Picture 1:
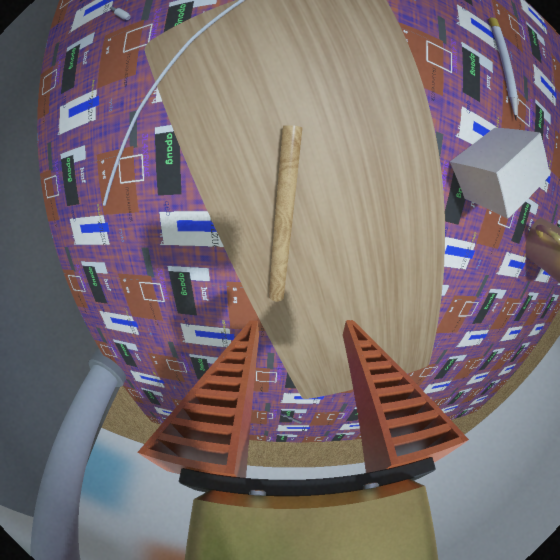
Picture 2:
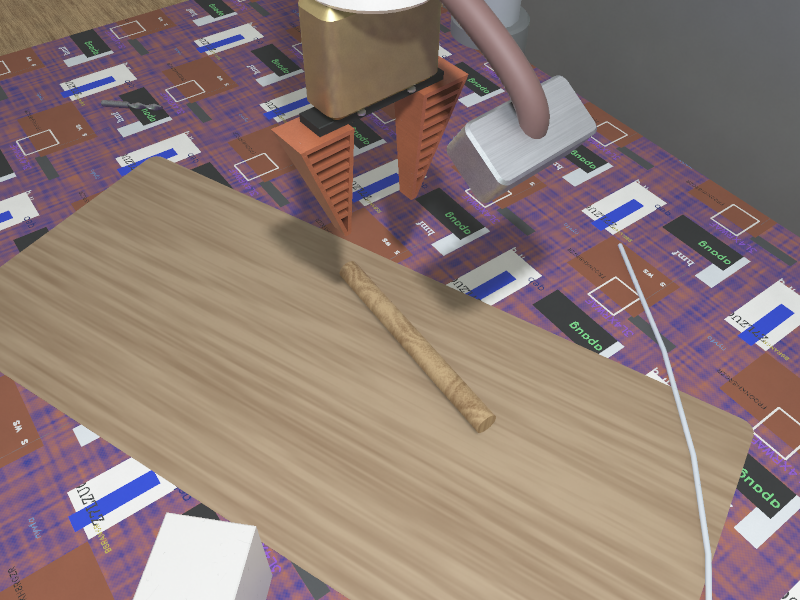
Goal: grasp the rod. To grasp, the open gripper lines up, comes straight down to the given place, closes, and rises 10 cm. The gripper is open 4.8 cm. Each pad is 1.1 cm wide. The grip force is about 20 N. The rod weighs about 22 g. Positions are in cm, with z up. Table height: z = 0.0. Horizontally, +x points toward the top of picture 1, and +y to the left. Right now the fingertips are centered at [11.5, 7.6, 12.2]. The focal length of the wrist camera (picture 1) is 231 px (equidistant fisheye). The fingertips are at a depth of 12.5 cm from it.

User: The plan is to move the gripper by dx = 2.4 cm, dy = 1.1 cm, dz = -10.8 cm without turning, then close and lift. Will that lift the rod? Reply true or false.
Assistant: false
